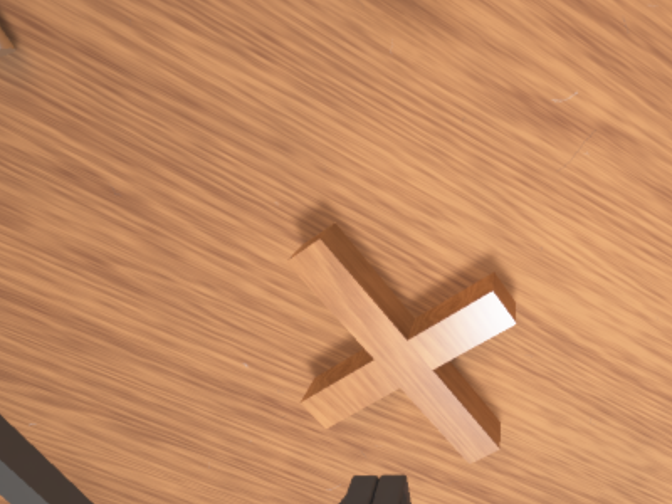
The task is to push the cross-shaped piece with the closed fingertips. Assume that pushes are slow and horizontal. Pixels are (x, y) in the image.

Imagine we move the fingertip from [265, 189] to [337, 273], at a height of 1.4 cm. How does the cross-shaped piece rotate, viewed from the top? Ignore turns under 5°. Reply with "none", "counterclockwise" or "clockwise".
none
